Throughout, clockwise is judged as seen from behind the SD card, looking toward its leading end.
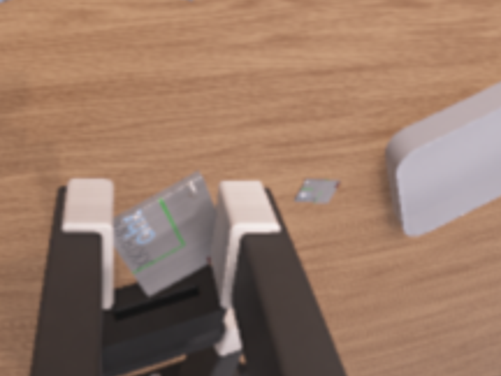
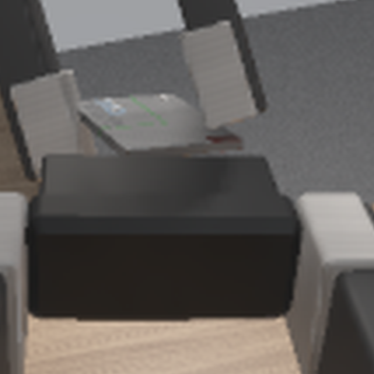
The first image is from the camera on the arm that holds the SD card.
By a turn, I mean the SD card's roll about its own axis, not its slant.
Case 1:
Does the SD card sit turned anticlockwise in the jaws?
yes
